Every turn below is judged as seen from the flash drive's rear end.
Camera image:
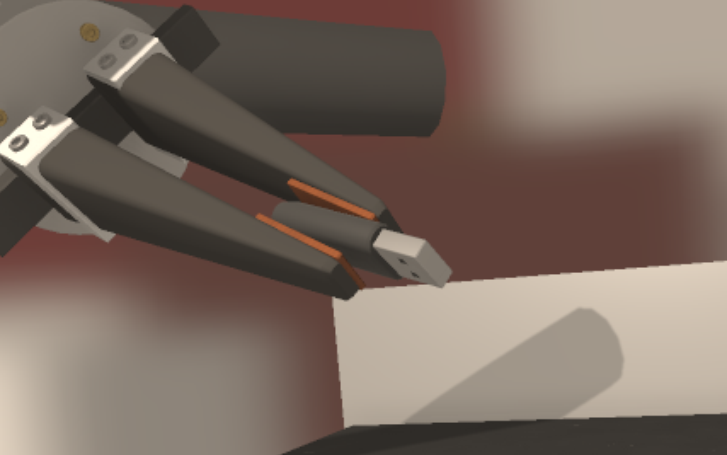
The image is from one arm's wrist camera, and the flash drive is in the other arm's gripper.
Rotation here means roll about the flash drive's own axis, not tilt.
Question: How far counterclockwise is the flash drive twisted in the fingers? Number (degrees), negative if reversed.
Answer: -6
